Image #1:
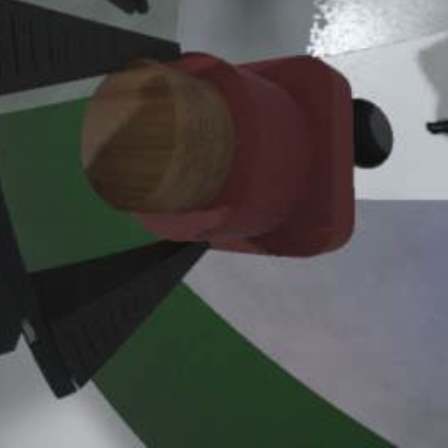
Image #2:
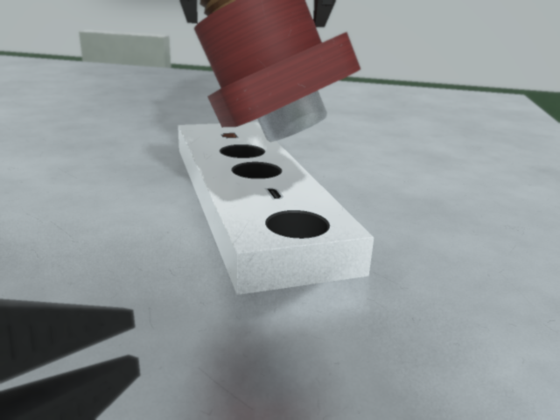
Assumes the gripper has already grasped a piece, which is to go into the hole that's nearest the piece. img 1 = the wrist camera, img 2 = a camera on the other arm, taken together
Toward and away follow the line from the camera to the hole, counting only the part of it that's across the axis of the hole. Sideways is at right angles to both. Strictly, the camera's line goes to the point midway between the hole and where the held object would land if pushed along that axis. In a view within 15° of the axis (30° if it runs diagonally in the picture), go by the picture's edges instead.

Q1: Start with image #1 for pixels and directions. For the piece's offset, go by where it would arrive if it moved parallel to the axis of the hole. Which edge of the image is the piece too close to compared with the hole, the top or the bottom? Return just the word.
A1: top
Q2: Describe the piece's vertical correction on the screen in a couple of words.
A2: Move it down
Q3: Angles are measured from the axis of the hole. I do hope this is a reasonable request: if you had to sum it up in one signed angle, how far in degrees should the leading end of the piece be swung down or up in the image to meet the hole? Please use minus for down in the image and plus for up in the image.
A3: +16°
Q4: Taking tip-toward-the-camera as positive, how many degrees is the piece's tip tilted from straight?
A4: -23 degrees
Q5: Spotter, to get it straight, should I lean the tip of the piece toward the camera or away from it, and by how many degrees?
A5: Toward the camera, 23°
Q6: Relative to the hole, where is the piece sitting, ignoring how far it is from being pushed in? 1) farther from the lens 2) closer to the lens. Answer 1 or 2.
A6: 2
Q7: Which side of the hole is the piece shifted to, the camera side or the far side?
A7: The camera side, 1 mm.
